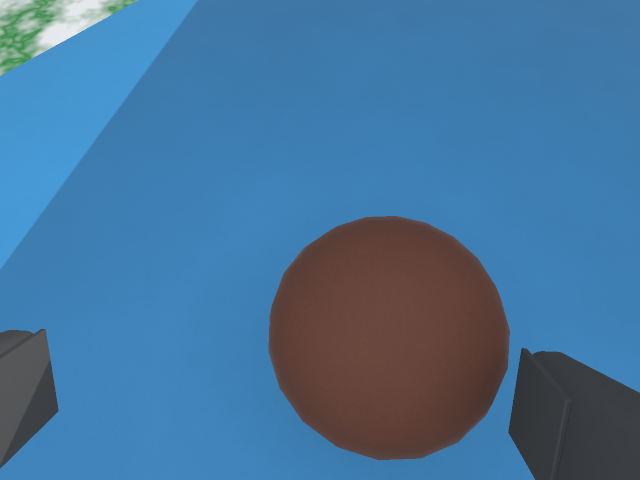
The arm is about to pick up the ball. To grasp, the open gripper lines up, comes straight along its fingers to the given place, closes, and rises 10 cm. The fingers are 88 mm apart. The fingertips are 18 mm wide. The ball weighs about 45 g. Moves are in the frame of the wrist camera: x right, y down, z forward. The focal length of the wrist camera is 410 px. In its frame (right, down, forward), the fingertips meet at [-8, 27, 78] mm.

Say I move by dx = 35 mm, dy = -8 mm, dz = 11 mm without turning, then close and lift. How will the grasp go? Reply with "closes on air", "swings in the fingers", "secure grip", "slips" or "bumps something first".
secure grip

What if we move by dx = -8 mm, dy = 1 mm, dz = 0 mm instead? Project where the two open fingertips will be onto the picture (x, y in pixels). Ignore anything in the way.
[12, 376] and [471, 396]
